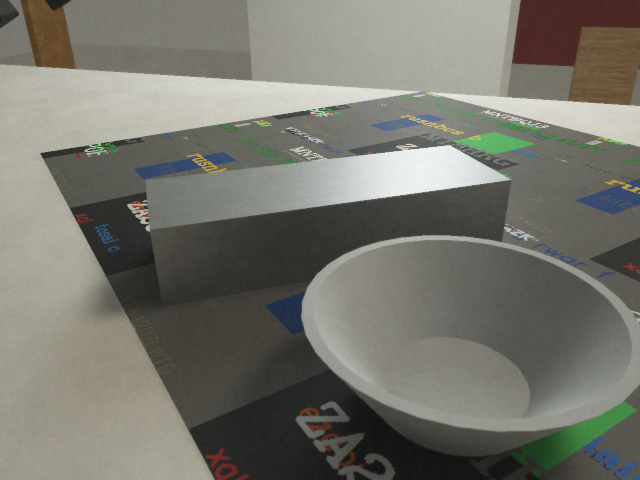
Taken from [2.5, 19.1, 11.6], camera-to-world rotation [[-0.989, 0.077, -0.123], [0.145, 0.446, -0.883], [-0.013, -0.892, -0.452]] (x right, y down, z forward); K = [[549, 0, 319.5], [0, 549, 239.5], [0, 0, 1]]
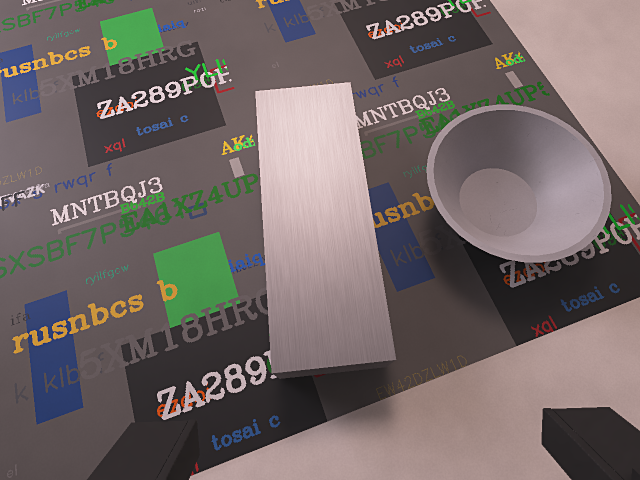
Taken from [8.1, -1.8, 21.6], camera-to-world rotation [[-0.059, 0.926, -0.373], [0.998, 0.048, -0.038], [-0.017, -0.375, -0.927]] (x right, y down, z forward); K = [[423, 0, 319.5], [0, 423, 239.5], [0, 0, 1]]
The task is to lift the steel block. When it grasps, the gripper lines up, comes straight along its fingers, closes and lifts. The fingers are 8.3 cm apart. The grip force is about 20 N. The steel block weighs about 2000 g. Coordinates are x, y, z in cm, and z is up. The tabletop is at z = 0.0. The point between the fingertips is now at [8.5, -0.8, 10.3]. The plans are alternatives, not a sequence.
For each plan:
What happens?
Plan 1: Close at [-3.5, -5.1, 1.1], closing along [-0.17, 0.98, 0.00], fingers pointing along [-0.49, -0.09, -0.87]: A finger hits the steel block on the way in.
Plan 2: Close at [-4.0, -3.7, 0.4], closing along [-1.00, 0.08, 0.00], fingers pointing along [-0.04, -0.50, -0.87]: A finger hits the steel block on the way in.
